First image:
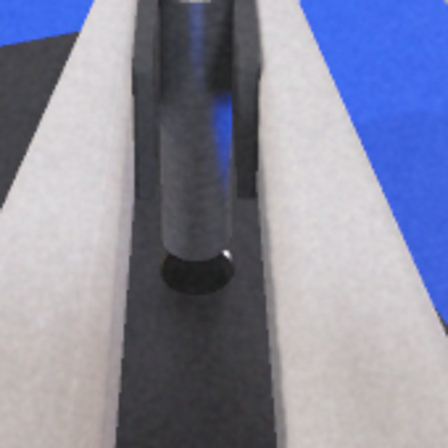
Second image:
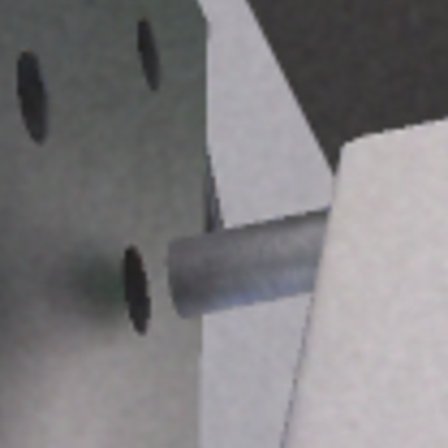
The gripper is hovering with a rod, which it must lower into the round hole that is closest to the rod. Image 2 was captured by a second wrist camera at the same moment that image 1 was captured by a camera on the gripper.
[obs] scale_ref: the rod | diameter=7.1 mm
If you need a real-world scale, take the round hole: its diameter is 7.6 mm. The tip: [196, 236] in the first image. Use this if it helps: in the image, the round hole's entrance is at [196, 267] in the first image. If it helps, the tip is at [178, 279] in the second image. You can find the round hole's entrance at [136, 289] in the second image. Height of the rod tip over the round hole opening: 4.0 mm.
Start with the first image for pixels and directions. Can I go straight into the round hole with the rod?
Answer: Yes. It's lined up and straight, so push it straight in.
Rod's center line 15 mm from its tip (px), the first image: [196, 120]
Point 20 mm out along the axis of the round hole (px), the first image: [196, 113]
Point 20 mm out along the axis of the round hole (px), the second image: [343, 247]
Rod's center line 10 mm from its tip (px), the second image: [281, 258]
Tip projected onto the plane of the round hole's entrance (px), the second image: [136, 287]
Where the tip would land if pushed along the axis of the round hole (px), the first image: [196, 266]
